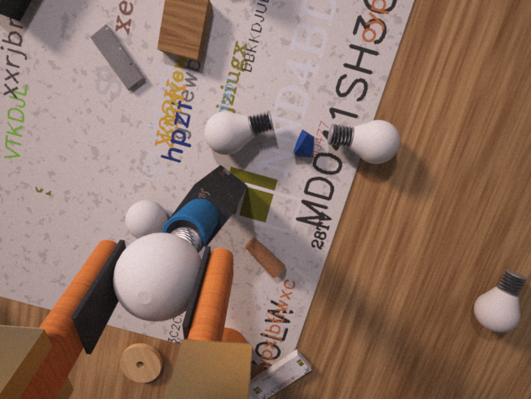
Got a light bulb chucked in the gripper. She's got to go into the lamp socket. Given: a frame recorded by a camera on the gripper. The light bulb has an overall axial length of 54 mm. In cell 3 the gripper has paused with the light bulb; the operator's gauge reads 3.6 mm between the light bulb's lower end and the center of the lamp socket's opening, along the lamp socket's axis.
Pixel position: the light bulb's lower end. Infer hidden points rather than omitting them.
[185, 242]
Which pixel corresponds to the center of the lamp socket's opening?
[183, 237]
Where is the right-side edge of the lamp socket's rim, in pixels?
[201, 237]
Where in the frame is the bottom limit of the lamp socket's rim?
[184, 253]
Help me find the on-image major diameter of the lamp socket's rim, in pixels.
36 px
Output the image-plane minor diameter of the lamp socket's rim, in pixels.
33 px
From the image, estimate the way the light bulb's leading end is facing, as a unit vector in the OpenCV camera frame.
[0.02, -0.23, 0.97]
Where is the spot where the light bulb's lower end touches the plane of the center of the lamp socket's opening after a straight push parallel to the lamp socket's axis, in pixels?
[187, 239]
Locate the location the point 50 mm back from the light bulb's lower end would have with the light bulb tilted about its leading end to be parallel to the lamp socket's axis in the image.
[146, 292]
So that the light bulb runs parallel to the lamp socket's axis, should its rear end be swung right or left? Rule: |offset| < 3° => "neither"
neither
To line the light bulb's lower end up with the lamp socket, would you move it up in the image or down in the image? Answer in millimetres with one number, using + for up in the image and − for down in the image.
1.5
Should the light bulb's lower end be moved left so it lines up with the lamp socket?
yes
